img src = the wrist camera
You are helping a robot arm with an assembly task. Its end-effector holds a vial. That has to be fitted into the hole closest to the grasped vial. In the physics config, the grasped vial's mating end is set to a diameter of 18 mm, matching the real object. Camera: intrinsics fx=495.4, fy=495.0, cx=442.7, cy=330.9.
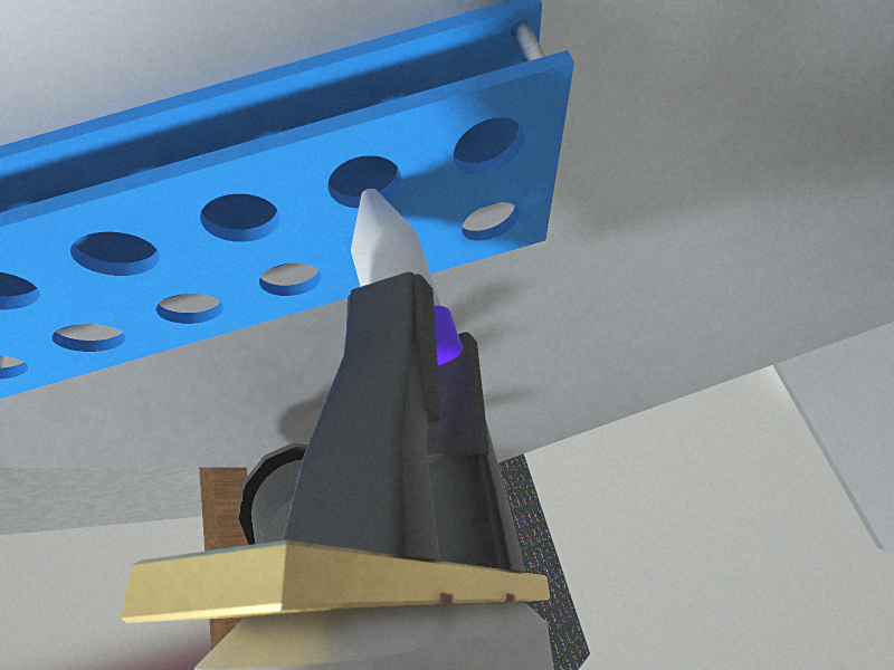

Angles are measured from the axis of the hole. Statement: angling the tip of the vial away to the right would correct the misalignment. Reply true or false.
true

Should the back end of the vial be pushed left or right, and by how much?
Left, 2°

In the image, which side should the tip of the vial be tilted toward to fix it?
Right

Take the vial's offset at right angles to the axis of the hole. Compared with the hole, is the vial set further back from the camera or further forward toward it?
Further back

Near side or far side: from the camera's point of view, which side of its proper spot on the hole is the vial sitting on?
Far side

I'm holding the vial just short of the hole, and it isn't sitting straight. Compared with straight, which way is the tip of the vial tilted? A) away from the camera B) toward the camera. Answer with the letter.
B

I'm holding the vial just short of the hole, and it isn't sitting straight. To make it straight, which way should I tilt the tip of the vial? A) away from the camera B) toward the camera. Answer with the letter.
A

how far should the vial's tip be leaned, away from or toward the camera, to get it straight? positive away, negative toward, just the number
+5°
